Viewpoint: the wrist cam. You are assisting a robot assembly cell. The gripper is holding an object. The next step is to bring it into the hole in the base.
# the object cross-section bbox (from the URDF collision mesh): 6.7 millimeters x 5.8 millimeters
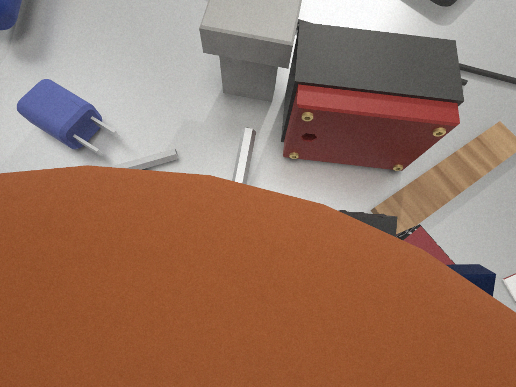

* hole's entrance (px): (308, 137)
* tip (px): (249, 129)
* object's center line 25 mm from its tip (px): (239, 181)
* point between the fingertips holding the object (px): (233, 213)
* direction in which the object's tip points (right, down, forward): [0.17, -0.96, 0.21]
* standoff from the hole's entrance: 0.6 mm
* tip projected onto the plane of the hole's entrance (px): (249, 128)
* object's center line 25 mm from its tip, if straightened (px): (242, 179)
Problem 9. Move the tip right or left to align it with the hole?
right
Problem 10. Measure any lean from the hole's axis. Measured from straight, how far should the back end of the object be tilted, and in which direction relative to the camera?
7°, toward the camera
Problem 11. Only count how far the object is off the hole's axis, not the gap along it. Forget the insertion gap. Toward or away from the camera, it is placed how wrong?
Too much toward the camera
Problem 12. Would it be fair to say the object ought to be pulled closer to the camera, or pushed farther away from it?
pushed
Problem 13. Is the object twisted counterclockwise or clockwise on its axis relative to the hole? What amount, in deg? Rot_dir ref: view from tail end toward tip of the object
Unclear from this view: somewhere between 5° clockwise and 27° counterclockwise. I'd look again from closer, or from another side.
